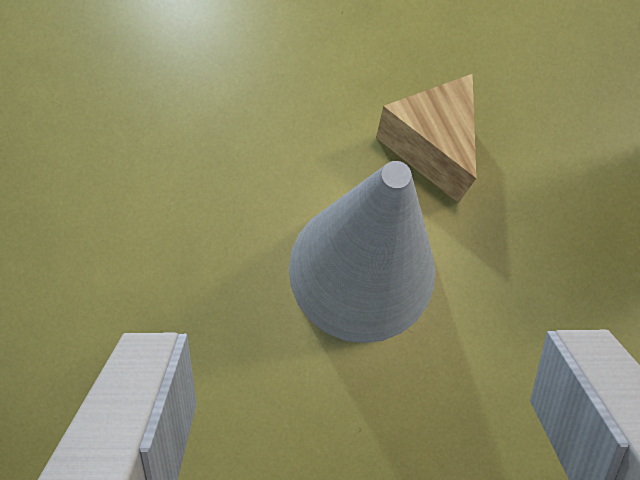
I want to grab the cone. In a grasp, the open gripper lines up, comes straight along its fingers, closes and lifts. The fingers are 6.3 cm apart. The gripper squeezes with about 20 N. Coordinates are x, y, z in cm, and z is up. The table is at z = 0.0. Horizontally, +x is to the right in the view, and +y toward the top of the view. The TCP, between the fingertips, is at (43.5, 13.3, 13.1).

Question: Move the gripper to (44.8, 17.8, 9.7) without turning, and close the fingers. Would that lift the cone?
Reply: No
